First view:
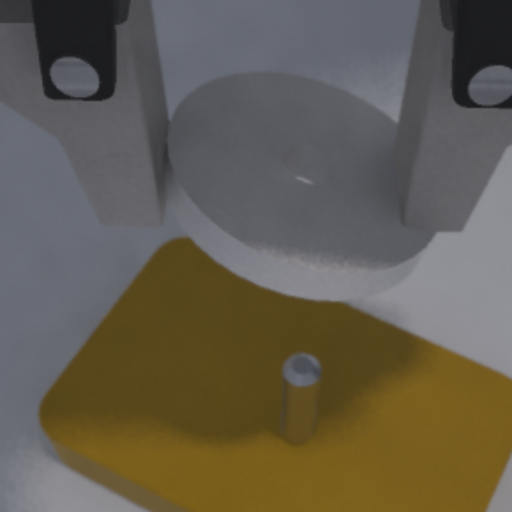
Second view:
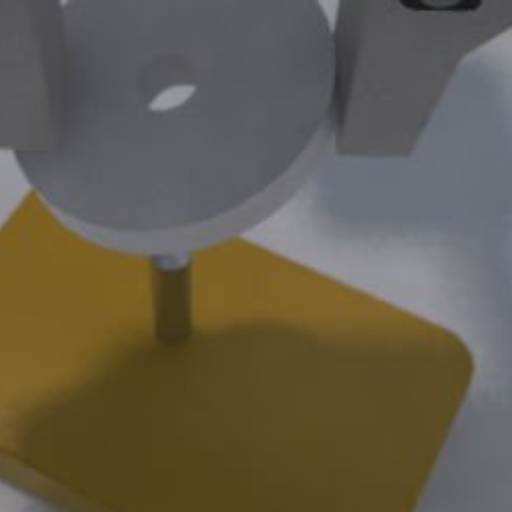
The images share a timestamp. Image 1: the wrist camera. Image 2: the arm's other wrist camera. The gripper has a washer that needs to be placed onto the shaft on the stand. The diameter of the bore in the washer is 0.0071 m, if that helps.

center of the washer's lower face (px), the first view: (299, 195)
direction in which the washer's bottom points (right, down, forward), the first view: [-0.26, 0.52, 0.81]
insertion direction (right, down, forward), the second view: [-0.02, 0.46, 0.89]
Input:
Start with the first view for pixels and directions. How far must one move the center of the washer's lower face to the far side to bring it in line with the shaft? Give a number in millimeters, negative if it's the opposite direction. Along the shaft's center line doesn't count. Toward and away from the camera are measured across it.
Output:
-6
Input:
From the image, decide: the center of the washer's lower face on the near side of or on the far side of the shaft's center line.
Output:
far side
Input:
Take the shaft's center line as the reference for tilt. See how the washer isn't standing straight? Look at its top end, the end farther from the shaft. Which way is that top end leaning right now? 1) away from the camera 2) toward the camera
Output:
1
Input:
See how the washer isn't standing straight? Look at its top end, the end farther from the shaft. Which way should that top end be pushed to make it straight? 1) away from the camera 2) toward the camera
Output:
2
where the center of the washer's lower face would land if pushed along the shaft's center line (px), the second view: (179, 280)
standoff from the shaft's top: 33 mm
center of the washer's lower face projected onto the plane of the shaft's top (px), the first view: (293, 334)
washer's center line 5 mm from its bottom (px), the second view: (166, 82)
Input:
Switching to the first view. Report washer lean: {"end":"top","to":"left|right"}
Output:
{"end":"top","to":"right"}
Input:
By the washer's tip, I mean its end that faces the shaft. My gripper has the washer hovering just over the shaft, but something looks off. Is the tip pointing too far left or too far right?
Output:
Too far left.
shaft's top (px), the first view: (302, 365)
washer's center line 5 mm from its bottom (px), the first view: (310, 165)
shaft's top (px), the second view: (170, 245)
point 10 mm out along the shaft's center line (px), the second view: (169, 201)
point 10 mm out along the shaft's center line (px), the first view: (304, 332)
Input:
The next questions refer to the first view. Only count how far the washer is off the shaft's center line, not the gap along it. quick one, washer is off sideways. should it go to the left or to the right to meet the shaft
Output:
to the right
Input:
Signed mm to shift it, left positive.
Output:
-2 mm
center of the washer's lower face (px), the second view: (178, 111)
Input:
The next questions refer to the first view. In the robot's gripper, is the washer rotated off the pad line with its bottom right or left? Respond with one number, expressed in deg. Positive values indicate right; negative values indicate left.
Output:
-14.2
